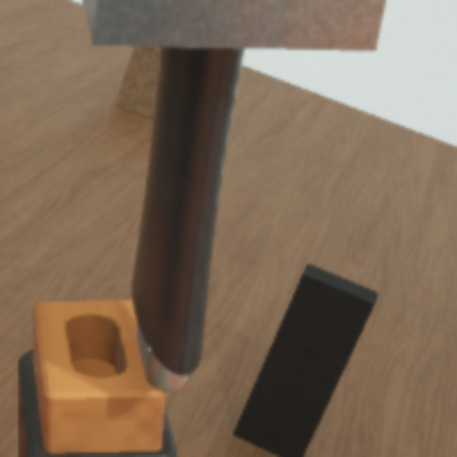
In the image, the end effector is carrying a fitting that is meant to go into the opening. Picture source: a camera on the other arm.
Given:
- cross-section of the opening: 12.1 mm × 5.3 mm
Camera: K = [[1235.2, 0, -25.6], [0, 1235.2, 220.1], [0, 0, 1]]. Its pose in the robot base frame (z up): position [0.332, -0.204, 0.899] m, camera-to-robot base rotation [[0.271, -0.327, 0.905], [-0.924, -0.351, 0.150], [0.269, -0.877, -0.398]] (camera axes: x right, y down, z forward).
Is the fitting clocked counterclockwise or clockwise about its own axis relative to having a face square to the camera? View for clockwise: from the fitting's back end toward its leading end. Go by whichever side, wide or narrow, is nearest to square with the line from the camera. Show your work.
Across its leading end, its midline runs from [141, 357] to [179, 358]
Square to the camera, that would run from [141, 355] to [179, 360]
So it's rolled about 12° counterclockwise
So: Counterclockwise
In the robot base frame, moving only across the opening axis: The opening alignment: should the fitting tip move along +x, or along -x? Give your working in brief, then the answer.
Move right ≈ -6.2 mm, along [0.14, -0.95, 0.27]
Move to the far side ≈ 2.9 mm, along [0.99, 0.16, 0.05]
x: -6.2 × 0.14 + 2.9 × 0.99 = 2.0 mm
So: +x
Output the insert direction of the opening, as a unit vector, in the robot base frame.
[0.09, -0.26, -0.96]
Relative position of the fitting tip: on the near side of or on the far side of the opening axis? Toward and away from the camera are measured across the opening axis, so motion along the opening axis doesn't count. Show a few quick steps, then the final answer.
Leading end at [160, 358], opening at [95, 343]
Gap along the axis ≈ 0.6 mm
Pushed straight in, it lands at [160, 363]
Its miss has a component of 15.8 px to the near side
Scale that way ≈ 5.41 px/mm
Offset = 15.8 / 5.41 = 2.9 mm
So: Near side
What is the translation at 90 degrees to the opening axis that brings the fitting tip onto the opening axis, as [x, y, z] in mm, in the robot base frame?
[2.0, 6.4, -1.6]
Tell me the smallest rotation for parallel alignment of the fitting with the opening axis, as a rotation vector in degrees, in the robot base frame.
[-3, 4, -1]
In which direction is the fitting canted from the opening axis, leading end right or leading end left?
Left
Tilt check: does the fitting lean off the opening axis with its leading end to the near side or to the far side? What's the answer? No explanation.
Far side
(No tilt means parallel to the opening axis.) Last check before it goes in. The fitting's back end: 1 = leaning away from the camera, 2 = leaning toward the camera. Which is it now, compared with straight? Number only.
2
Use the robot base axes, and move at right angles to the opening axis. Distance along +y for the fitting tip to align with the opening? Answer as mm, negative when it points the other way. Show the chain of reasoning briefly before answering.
Move right ≈ -6.2 mm, along [0.14, -0.95, 0.27]
Move to the far side ≈ 2.9 mm, along [0.99, 0.16, 0.05]
y: -6.2 × -0.95 + 2.9 × 0.16 = 6.4 mm
So: +6.4
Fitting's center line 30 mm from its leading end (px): [197, 62]
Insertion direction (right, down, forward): [0.01, 0.91, 0.43]
